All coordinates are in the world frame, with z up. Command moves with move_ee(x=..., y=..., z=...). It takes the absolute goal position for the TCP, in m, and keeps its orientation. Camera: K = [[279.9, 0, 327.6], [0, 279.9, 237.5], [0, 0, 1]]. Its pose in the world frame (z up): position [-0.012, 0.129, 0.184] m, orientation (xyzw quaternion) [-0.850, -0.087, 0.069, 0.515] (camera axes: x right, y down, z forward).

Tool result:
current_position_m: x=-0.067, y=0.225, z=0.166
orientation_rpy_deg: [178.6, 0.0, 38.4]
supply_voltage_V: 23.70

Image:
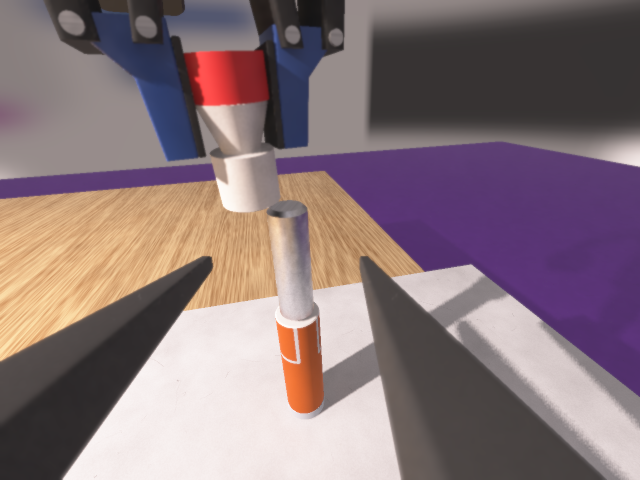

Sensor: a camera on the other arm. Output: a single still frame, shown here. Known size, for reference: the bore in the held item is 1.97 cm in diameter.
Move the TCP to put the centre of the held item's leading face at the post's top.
move_ee(x=-0.057, y=0.237, z=0.160)
